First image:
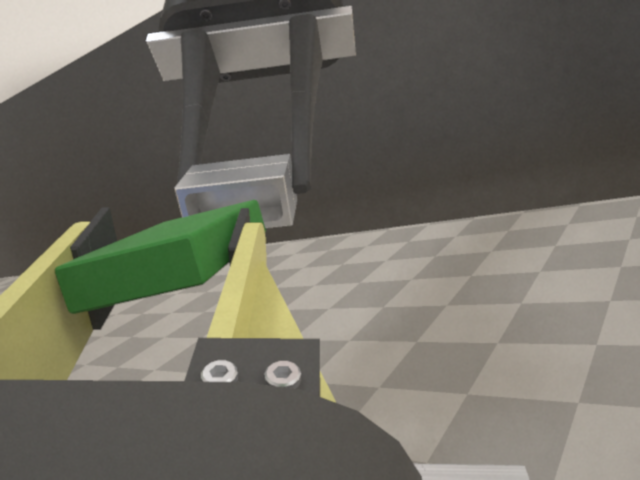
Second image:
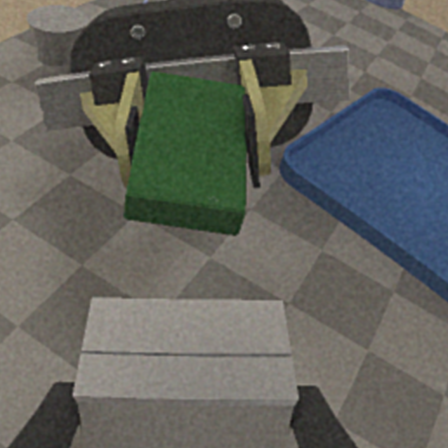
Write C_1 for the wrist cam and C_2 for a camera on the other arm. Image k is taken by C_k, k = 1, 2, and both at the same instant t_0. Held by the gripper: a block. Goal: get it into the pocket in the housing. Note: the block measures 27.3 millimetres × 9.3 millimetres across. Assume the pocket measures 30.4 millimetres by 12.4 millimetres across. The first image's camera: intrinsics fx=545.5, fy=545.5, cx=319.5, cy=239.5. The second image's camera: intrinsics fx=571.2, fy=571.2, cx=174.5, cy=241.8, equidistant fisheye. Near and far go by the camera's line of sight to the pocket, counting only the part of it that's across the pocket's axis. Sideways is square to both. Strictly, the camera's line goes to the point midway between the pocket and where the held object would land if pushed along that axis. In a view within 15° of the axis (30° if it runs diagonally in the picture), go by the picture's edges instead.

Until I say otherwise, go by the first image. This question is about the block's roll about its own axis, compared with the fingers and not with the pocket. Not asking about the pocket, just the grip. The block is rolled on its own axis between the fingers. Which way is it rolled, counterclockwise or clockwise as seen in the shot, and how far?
Counterclockwise, 15°

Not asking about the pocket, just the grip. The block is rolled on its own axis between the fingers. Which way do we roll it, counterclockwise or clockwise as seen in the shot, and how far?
Clockwise, 15°

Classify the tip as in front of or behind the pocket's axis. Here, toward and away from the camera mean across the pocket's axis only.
In front

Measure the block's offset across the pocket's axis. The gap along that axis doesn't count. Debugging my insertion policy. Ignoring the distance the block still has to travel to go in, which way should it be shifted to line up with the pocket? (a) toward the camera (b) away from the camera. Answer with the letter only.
b

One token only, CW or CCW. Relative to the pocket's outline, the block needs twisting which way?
CW

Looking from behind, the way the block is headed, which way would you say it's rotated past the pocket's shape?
Counterclockwise.

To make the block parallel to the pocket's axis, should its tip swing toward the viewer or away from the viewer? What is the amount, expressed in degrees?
Toward, 10°

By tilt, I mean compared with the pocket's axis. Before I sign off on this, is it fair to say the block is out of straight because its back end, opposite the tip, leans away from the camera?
No

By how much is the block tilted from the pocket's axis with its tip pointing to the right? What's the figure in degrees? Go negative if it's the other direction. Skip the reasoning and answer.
11

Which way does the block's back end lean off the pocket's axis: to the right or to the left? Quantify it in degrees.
Left, 11°
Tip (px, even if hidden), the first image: (213,227)
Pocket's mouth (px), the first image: (233,207)
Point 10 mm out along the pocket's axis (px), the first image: (228,219)
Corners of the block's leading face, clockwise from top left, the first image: (163,224), (256,201), (264,231), (172,253)
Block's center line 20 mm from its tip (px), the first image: (186,243)
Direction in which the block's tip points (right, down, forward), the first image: [0.12, -0.20, 0.97]
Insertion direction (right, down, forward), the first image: [0.03, -0.43, 0.90]
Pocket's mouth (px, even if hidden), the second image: (186,330)
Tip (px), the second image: (183,216)
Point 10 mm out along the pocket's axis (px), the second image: (187,296)
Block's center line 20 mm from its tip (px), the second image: (189,157)
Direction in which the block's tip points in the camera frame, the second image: [-0.09, 0.77, -0.63]
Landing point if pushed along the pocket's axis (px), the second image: (181,306)
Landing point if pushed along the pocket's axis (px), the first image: (233,188)

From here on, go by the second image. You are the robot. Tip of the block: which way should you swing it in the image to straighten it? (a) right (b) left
a

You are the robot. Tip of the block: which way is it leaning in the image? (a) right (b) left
b

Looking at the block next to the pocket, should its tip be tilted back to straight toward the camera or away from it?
Its tip should be tilted back toward the camera.

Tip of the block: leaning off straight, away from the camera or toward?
Away
